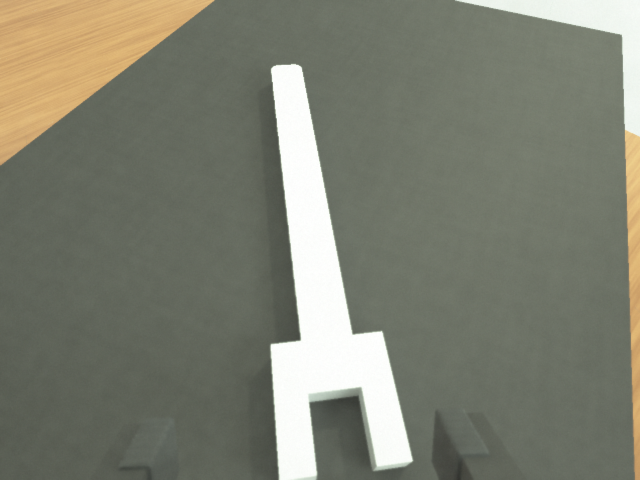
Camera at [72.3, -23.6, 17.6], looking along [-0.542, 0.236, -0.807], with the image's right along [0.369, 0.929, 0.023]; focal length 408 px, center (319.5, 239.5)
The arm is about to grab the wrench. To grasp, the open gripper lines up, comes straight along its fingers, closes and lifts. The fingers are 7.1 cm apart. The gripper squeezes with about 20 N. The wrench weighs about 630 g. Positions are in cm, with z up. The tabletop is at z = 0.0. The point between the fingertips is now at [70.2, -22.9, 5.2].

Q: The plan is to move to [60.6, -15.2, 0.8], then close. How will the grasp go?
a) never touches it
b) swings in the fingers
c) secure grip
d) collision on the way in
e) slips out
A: d
